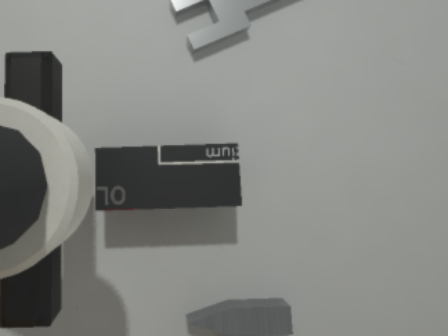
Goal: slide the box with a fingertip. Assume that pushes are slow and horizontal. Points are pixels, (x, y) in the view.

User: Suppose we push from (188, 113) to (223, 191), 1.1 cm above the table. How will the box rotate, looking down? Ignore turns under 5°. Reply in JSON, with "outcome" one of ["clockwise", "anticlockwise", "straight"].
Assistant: {"outcome": "clockwise"}
